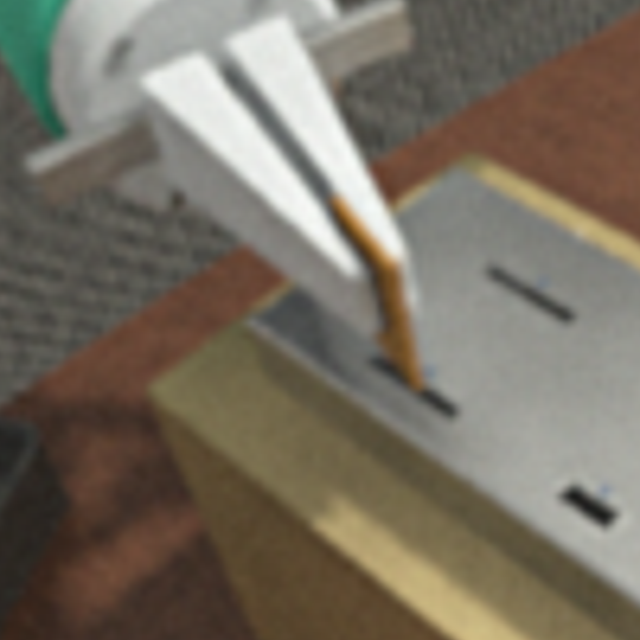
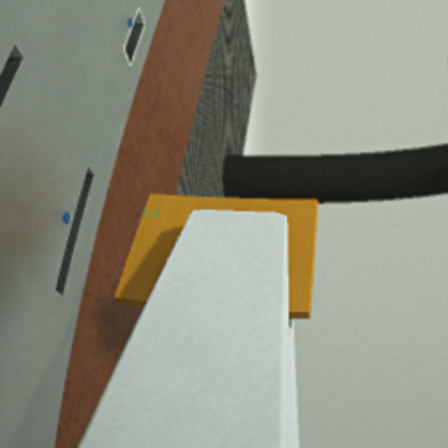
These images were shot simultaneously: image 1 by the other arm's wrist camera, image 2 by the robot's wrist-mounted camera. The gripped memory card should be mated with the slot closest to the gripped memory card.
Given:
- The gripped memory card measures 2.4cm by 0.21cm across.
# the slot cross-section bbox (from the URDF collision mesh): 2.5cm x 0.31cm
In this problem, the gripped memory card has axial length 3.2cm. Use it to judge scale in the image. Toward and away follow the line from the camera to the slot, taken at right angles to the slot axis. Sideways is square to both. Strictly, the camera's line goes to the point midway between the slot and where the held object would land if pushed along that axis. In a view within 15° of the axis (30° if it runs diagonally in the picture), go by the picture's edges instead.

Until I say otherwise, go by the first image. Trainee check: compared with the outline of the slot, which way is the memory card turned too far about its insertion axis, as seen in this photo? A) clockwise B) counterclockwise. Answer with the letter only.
A
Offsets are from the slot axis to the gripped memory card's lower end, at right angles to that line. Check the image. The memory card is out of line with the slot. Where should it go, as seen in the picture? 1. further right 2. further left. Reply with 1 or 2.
1
